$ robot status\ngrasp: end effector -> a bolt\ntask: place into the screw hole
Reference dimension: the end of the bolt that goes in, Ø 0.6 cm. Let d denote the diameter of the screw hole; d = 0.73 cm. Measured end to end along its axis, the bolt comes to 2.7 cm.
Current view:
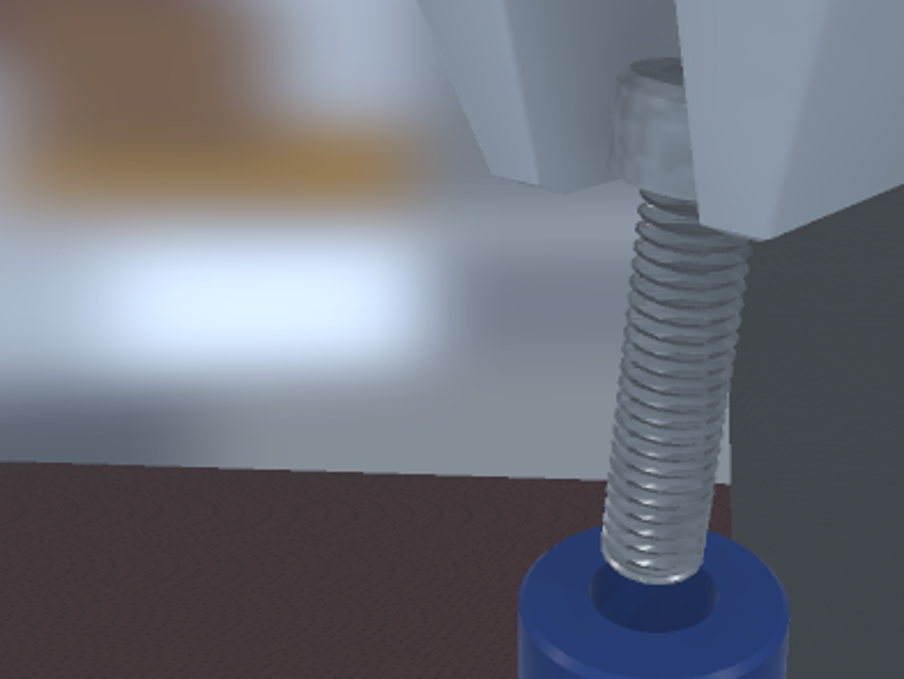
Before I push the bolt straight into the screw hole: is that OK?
Not yet. Swing the bolt's back end 5 degrees to the left and 4 degrees further from the camera, pivoting on its tip. Shift the bolt 1 mm nearer to the camera. Then push it straight in.
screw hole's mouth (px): (653, 590)
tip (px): (651, 552)
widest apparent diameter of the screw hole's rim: 130 px
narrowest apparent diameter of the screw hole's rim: 79 px
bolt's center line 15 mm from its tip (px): (683, 310)
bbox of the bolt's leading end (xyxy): [601, 520, 702, 587]
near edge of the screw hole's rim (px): (652, 632)
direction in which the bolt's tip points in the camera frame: [-0.10, 0.94, 0.33]
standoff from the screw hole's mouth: 2 mm
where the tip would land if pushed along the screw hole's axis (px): (650, 583)
